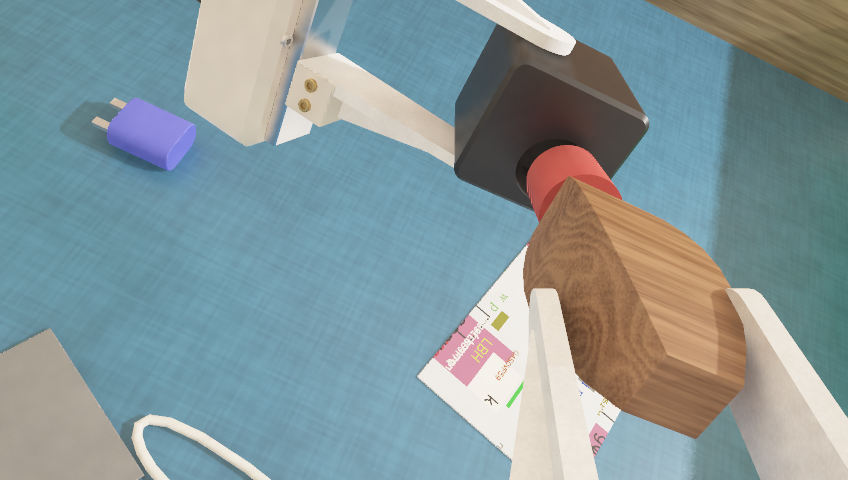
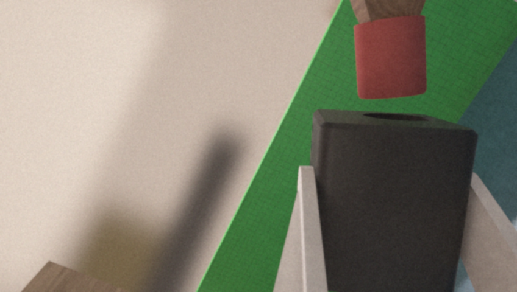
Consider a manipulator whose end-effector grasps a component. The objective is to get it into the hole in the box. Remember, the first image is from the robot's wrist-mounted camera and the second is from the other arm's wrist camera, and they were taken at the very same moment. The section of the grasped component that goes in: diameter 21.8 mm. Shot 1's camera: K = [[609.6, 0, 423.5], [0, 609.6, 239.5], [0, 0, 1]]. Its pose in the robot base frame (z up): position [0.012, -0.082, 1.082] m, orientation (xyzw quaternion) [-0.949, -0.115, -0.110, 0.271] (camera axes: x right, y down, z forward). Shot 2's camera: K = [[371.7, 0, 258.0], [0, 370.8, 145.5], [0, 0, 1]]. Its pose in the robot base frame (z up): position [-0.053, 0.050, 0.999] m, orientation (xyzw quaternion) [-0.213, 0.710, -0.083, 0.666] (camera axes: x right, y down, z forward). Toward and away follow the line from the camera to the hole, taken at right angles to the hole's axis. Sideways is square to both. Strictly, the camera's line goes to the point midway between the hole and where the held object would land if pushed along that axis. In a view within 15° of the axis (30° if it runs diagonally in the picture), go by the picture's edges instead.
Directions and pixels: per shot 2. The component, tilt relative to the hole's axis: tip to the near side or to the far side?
far side

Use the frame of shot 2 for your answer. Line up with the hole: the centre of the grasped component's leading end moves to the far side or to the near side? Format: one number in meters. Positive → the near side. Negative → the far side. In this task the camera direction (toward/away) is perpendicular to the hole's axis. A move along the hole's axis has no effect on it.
0.0004

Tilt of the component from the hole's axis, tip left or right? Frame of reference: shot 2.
right

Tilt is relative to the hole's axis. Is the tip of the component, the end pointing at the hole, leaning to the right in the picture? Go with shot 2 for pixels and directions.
Yes

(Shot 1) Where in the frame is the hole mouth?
[552, 172]

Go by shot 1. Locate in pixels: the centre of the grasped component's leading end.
[562, 179]

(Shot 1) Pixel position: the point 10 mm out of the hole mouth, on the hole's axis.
[556, 188]

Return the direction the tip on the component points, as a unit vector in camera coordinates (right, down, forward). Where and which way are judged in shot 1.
[0.00, -0.46, 0.89]

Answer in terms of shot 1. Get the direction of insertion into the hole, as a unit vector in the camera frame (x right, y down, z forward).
[0.05, -0.58, 0.81]

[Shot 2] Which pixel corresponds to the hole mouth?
[396, 116]

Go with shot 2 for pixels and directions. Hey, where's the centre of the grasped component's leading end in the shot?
[391, 95]

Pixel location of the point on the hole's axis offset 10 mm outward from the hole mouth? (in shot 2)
[400, 87]

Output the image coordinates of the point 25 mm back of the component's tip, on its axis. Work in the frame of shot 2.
[388, 18]

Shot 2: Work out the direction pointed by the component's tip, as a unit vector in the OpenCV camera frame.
[0.11, 0.98, 0.19]

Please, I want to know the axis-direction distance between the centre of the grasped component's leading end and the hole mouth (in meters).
0.0072 m

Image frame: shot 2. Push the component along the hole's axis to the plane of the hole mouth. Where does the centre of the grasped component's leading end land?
[389, 116]

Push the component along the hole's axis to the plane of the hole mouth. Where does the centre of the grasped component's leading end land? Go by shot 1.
[559, 167]

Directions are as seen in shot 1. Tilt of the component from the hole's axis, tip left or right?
left

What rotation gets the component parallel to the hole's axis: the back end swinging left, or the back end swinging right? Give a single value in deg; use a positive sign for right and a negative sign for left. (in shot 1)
-5
